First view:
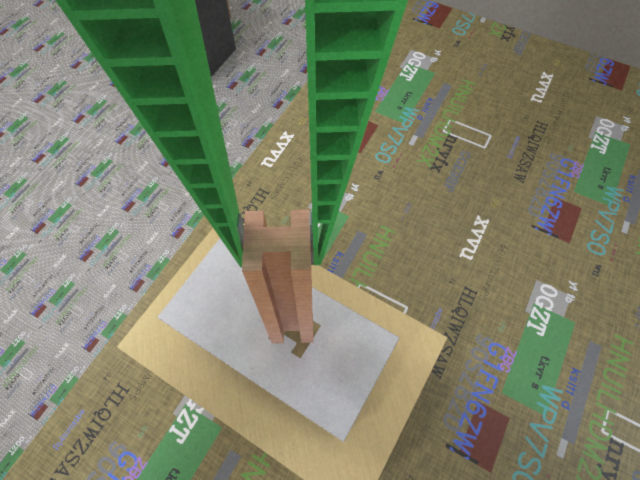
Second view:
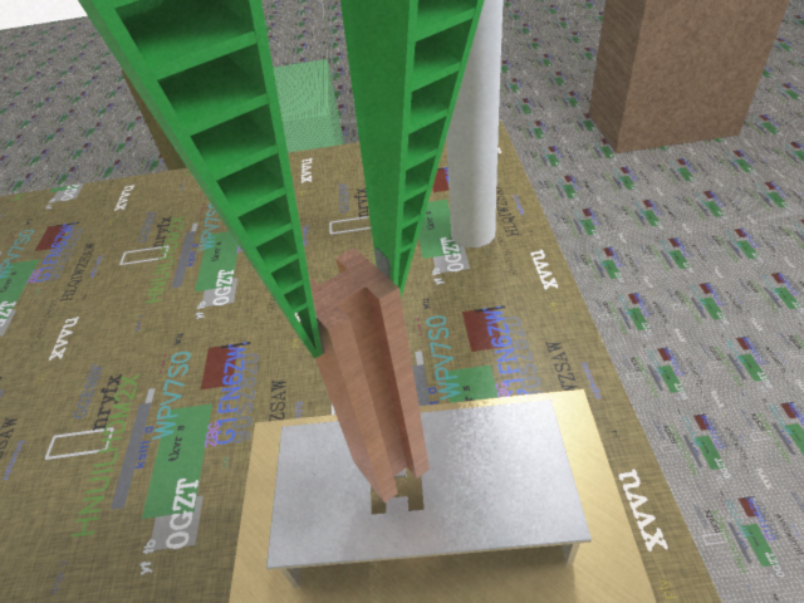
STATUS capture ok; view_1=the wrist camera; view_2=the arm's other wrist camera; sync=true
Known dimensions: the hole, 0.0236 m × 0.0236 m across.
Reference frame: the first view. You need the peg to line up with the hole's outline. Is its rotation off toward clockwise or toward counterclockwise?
It's off toward counterclockwise.
